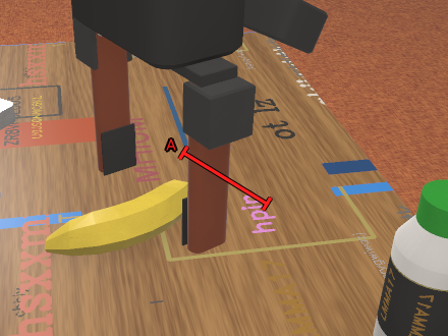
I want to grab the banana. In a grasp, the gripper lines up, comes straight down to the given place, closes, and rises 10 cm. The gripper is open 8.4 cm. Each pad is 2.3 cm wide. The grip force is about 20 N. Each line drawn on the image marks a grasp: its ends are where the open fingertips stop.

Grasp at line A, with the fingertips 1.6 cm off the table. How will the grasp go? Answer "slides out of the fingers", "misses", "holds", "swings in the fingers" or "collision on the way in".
misses
